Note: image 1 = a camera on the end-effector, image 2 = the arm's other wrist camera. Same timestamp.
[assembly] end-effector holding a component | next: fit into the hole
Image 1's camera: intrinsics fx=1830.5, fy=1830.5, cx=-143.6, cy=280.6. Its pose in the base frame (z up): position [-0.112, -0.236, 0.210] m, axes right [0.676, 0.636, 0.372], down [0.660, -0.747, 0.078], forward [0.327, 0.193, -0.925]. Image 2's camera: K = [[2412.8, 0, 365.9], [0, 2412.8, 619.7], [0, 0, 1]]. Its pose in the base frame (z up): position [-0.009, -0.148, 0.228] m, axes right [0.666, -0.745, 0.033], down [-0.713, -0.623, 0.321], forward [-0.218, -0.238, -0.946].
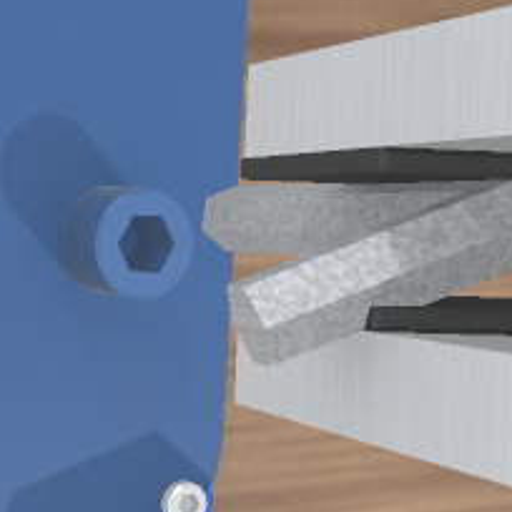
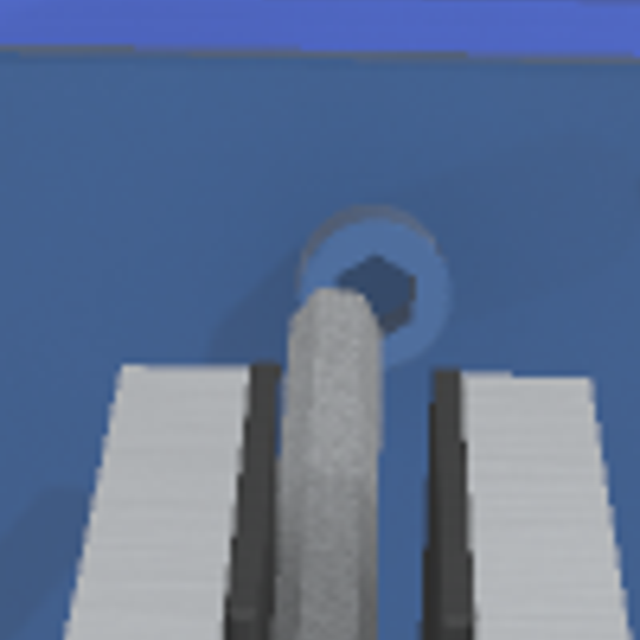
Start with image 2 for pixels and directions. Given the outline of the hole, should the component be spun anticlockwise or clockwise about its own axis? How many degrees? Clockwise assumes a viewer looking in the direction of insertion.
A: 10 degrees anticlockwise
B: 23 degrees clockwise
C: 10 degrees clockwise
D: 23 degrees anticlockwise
B
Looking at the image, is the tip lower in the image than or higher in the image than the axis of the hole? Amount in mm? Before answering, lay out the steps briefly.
Tip at (335, 323), hole at (375, 298)
Gap along the axis ≈ 13.9 mm
Pushed straight in, it lands at (331, 286)
Its miss has a component of 12.1 px toward the top of the picture
Scale that way ≈ 12.91 px/mm
Offset = 12.1 / 12.91 = 0.9 mm
Final answer: 0.9 mm higher
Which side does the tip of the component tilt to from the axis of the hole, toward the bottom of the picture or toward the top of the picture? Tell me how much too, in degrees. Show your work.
Tip at (335, 323)
30 mm back along its center line: (326, 539)
If it were straight, that would be at (346, 426)
The difference has a component of 116.4 px toward the bottom of the picture
At about 16.06 px/mm, that's 116.4 / 16.06 = 7.2 mm
Its rear end leans asin(7.2 / 30) = 14° that way, so its tip points toward the top of the picture
Final answer: 14 degrees up
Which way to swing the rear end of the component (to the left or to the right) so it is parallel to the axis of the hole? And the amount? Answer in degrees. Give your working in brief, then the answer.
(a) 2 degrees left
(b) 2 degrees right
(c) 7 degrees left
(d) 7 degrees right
Tip at (335, 323)
30 mm back along its center line: (326, 539)
If it were straight, that would be at (346, 426)
The difference has a component of 20.0 px to the left
At about 16.64 px/mm, that's 20.0 / 16.64 = 1.2 mm
Its rear end leans asin(1.2 / 30) = 2° that way, so its tip points to the right
Final answer: b
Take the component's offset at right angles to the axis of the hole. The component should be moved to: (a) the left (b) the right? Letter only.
b
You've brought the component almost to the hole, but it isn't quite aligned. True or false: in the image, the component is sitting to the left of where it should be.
True
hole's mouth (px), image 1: (146, 244)
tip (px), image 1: (229, 218)
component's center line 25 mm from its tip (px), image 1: (330, 219)
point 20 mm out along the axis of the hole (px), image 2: (386, 354)
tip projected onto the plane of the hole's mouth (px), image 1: (155, 212)
